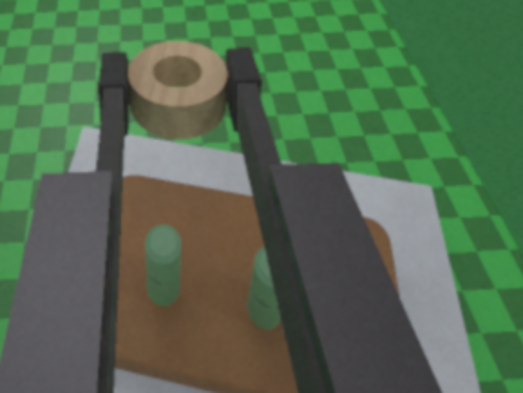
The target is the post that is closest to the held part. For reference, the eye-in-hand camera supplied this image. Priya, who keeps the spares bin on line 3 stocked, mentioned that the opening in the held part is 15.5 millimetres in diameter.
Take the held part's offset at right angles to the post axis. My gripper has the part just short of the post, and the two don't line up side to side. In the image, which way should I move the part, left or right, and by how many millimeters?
Left, 5.1 mm
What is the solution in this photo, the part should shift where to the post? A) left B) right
A
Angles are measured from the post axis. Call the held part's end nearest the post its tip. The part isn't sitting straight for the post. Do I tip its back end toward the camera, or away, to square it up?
Toward
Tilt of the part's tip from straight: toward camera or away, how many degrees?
Toward, 12.5°
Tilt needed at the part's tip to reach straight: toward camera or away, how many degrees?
Away, 12.5°
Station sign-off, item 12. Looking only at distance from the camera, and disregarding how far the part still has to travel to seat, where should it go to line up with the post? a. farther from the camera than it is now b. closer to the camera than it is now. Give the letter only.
a
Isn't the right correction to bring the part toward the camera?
No
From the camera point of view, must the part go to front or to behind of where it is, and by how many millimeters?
To behind, 1.8 mm
